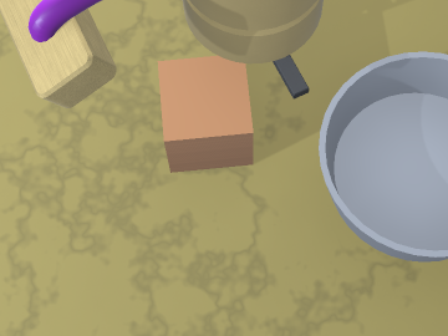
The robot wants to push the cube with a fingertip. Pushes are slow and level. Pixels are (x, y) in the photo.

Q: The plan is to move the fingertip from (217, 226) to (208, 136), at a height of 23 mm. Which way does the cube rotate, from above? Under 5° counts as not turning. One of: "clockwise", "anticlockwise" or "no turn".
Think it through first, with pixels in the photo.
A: In the photo, it goes mostly up.
The center of mass is at (206, 114).
The push's line passes through the center of mass.
Pushing up, through the center of mass, slides it with almost no turn.
Answer: no turn
